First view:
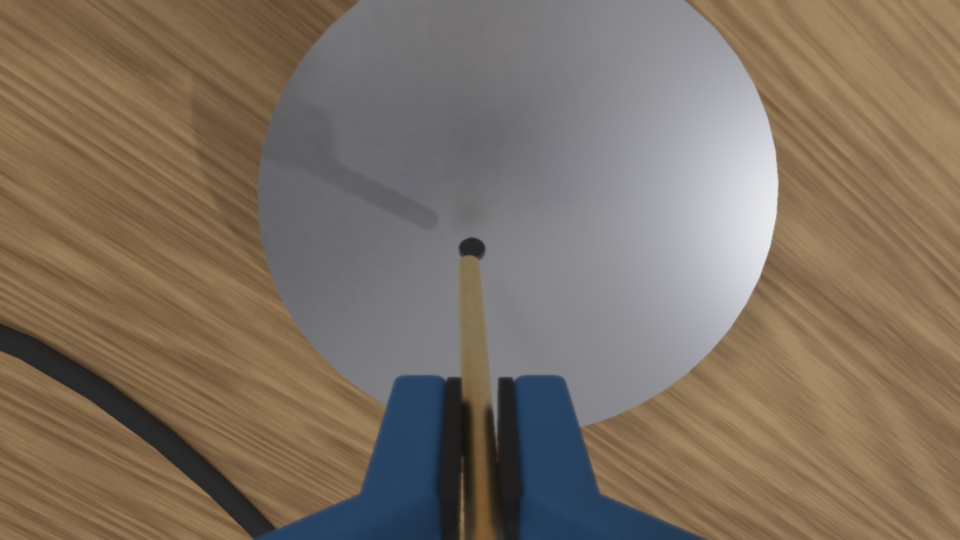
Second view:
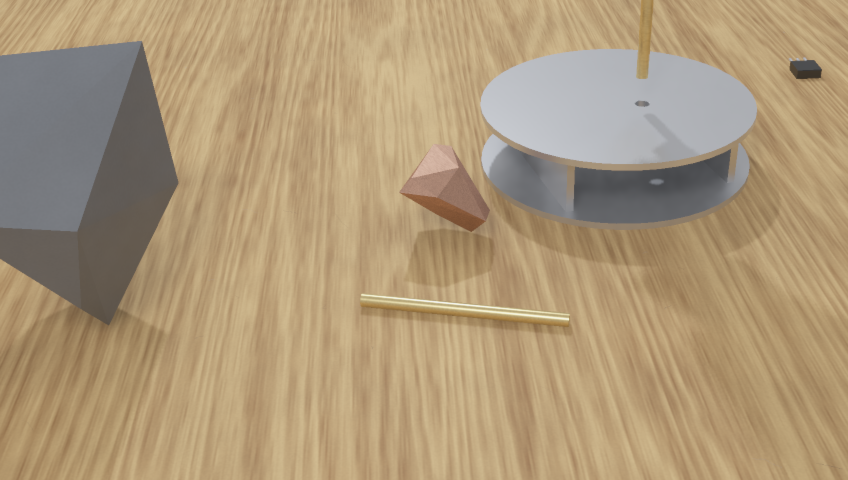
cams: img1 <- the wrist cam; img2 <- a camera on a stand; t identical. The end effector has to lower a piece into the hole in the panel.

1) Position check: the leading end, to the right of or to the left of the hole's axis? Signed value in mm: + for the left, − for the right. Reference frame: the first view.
0.5
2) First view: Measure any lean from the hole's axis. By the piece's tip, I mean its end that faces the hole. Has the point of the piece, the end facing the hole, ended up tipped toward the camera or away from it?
Toward the camera
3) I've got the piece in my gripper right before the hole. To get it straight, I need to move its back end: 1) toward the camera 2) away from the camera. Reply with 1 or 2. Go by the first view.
1
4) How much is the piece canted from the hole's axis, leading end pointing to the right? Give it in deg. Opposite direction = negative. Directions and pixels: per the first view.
-2.4
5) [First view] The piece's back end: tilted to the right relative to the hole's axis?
yes
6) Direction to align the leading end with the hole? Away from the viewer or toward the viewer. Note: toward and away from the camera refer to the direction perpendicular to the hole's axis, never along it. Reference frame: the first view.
away
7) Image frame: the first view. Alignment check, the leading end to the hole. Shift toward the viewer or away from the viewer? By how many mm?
away, 2.0 mm
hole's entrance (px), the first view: (472, 250)
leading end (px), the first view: (468, 265)
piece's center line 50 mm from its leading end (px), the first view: (478, 439)
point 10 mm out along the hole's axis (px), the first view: (471, 270)
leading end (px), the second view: (642, 77)
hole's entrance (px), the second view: (642, 103)
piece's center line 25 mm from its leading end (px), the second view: (646, 14)
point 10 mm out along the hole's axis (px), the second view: (644, 80)
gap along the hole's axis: 12.2 mm
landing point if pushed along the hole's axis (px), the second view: (640, 105)
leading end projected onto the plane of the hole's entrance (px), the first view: (469, 241)
